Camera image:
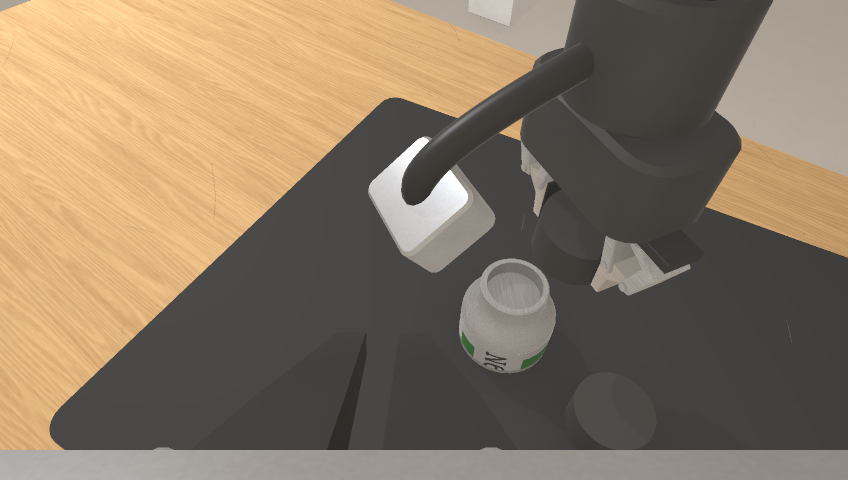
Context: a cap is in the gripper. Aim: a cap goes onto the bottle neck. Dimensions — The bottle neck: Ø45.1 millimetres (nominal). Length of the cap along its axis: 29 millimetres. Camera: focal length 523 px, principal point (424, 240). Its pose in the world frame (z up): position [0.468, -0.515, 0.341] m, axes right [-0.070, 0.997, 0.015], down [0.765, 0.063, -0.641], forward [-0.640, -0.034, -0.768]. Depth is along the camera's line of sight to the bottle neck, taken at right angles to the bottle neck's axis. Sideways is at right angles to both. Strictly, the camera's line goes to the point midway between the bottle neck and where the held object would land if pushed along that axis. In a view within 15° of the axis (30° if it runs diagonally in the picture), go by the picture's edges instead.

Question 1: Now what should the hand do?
Tilt the cap's top 3° to the left and 6° away from the viewer, pivoting on its leading end. Move the cap 0.027 m to the left and 0.012 m toward the viewer. Then slide it straight on.
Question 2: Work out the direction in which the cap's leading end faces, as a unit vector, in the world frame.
[-0.11, -0.02, -0.99]
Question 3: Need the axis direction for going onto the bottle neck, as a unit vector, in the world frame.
[0.00, 0.00, -1.00]
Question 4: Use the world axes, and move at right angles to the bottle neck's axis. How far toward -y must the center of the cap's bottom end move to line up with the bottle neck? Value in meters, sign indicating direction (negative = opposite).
0.029
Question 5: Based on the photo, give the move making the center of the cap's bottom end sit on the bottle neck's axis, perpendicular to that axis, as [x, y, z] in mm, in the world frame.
[3.1, -29.1, 0.0]
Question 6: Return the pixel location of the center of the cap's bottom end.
(572, 249)
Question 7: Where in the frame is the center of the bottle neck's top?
(515, 285)
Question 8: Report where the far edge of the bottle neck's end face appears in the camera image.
(523, 260)
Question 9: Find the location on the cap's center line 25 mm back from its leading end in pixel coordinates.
(584, 225)
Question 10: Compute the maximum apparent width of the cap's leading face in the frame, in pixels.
85 px
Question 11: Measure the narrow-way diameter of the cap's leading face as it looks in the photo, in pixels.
66 px
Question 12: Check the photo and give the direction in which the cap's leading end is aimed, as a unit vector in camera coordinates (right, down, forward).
[-0.03, 0.55, 0.84]
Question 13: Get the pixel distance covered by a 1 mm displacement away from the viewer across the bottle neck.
1.2
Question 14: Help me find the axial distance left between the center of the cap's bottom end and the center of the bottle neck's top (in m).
0.036 m
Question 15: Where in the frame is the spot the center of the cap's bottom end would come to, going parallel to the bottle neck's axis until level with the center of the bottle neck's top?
(559, 284)
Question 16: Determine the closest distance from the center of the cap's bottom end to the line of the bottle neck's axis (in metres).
0.029 m
